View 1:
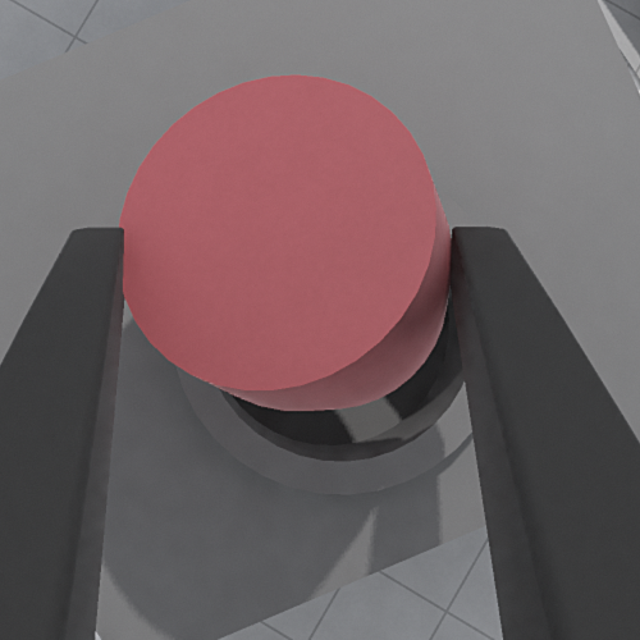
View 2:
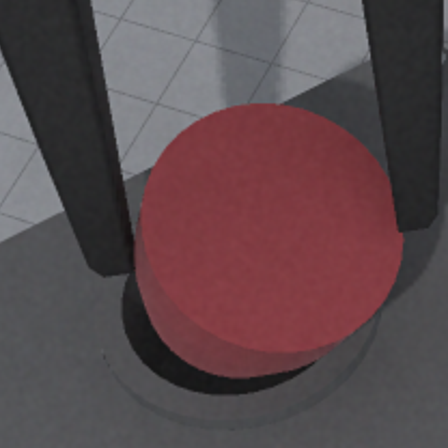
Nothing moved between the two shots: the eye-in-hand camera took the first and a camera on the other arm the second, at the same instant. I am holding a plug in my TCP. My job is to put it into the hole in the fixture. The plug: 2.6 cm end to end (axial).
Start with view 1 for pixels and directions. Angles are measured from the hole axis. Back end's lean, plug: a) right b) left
b
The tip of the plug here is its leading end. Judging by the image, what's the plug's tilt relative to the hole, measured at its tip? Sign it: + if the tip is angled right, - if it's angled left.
18°
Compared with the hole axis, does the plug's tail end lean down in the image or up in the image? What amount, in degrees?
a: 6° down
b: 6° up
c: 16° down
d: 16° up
d
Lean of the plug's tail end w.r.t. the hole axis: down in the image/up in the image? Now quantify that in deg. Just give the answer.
16° up
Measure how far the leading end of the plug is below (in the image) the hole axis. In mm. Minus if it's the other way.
-2.6
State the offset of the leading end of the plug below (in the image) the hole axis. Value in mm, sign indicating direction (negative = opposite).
-2.6
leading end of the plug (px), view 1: (337, 300)
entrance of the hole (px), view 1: (339, 323)
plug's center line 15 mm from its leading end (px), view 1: (301, 260)
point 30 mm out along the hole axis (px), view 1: (356, 322)
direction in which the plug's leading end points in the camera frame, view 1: [0.34, 0.35, 0.87]
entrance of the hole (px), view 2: (237, 295)
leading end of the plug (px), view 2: (235, 289)
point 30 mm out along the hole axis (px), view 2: (202, 170)
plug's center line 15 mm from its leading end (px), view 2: (257, 253)
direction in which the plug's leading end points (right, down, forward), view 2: [-0.33, 0.34, 0.88]
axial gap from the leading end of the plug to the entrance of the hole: 5.5 mm
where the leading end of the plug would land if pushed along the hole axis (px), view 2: (241, 310)
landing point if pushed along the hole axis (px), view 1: (335, 301)
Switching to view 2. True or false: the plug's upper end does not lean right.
false
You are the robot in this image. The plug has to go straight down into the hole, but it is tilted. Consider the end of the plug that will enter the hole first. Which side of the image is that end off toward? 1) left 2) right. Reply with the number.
1
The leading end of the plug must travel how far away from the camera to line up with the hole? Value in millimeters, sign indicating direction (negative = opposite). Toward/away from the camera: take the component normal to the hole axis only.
2.7
